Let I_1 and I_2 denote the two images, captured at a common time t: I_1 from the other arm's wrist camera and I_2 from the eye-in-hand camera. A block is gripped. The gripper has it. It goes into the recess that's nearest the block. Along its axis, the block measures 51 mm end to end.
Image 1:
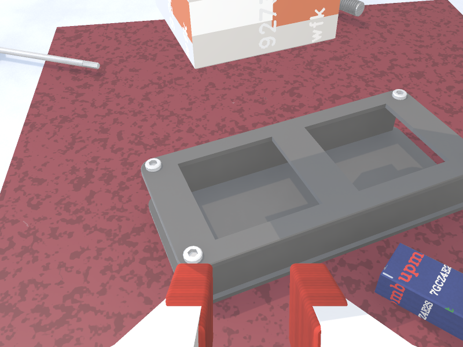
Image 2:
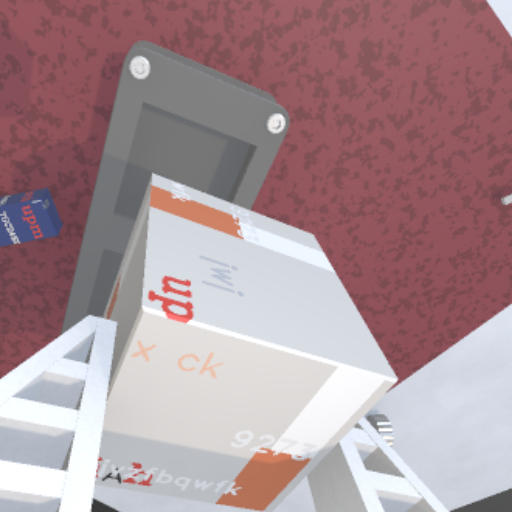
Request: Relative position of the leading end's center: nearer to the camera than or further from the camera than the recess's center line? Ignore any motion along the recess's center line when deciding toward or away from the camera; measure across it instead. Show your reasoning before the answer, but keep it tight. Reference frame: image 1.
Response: Image 1: leading end at [239, 21], recess at [246, 182]
Image 2: leading end at [203, 275], recess at [182, 181]
Let g be the gap along the axis, d the offset away from image 1's camera, and s the offset to the right in image 1
s ≈ -1.7 mm
In image 1 it looks 49.2 mm out along the axis: 0.71 g + 0.7 d = 49.2
In image 2 it looks 3.6 mm across the axis (right is positive): 0.69 d - 0.73 s = 3.6
Solving: g = 65.9 mm, d = 3.4 mm
So: further
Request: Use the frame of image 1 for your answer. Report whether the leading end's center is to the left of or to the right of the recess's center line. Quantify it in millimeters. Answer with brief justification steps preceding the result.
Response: Leading end at [239, 21], recess at [246, 182]
Gap along the axis ≈ 66.0 mm
Pushed straight in, it lands at [242, 176]
Its miss has a component of 4.3 px to the left
Scale that way ≈ 2.51 px/mm
Offset = 4.3 / 2.51 = 1.7 mm
So: 1.7 mm left
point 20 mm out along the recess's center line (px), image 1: [246, 144]
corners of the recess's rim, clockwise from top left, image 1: [177, 163], [272, 136], [322, 203], [215, 239]
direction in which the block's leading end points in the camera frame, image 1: [0.03, 0.72, 0.69]
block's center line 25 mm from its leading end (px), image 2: [210, 337]
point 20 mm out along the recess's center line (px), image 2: [183, 202]
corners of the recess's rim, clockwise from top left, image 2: [143, 101], [257, 146], [213, 246], [112, 214]
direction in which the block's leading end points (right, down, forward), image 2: [-0.06, -0.61, 0.79]
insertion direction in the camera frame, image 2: [-0.06, -0.61, 0.79]
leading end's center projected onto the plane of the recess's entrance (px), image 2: [191, 184]
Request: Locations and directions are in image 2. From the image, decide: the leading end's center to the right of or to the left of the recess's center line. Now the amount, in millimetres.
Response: 3.5 mm right
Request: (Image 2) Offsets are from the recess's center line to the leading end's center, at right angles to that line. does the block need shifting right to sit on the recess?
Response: no
